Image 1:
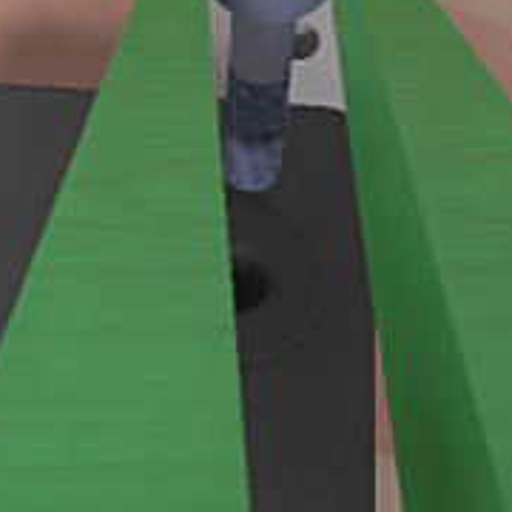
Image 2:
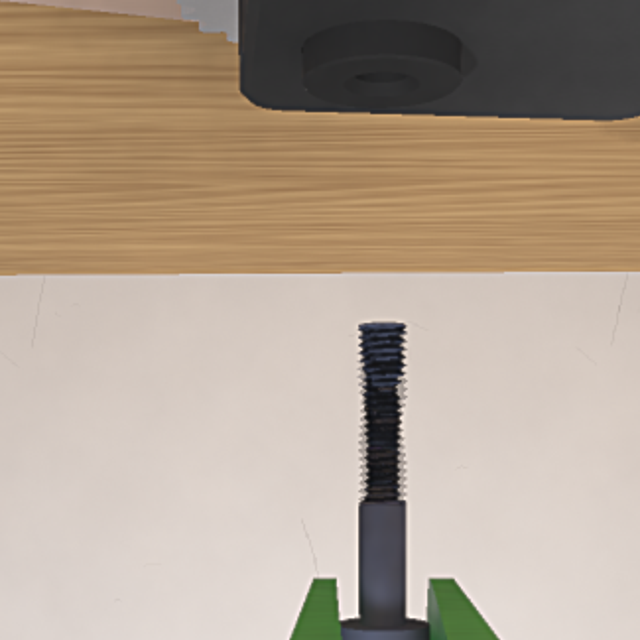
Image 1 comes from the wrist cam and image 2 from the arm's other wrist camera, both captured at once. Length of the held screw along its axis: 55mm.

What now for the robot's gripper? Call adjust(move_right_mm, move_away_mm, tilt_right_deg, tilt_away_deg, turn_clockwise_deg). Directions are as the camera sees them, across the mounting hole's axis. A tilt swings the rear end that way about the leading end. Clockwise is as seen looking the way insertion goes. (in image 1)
adjust(0.2, -0.1, 0, 0, 0)
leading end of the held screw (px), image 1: (250, 165)
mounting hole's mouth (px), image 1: (240, 279)
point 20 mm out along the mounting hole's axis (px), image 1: (246, 221)
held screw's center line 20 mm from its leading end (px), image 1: (257, 91)
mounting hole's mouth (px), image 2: (381, 84)
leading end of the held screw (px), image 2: (382, 324)
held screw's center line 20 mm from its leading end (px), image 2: (382, 451)
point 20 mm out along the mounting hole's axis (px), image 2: (381, 215)
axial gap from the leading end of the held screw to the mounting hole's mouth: 36.9 mm
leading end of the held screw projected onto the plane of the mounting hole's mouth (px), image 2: (382, 85)
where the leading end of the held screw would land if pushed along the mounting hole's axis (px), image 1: (239, 278)
